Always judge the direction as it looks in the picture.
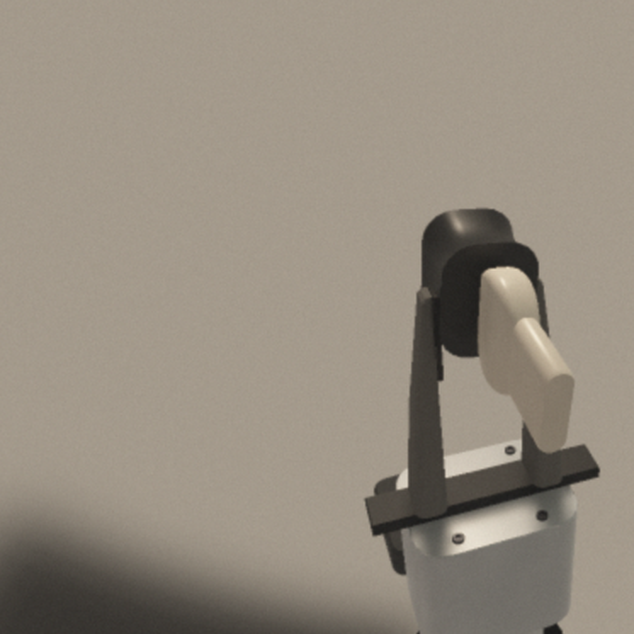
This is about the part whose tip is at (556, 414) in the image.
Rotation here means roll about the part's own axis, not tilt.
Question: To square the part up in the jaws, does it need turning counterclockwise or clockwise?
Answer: Counterclockwise
